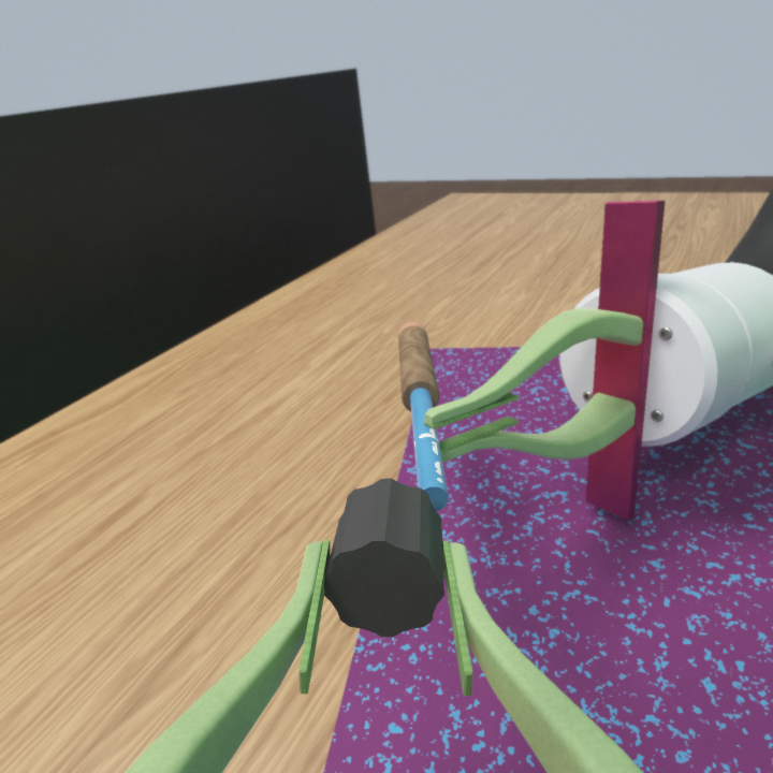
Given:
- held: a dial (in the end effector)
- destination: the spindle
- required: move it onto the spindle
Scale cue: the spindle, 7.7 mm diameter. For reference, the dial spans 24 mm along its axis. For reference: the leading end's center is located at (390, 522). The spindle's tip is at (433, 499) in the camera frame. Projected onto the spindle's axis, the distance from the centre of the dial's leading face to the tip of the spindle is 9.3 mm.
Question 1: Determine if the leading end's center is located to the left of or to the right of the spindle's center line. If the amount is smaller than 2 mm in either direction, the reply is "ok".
Left
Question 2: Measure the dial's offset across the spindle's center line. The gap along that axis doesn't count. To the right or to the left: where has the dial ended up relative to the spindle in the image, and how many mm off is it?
To the left, 11 mm
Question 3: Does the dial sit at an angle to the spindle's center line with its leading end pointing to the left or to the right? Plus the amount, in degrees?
Right, 4°
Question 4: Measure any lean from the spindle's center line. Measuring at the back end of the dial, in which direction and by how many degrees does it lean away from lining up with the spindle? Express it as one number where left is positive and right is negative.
+4°
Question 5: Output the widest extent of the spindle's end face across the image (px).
29 px
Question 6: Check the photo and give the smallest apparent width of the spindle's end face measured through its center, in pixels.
25 px
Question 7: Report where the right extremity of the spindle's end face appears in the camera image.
(448, 498)
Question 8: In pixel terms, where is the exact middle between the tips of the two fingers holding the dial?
(386, 549)
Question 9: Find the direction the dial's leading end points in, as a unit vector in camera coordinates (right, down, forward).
[0.08, -0.37, 0.92]
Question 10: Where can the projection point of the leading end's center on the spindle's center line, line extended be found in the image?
(436, 520)
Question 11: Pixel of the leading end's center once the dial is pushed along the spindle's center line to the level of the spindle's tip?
(390, 500)
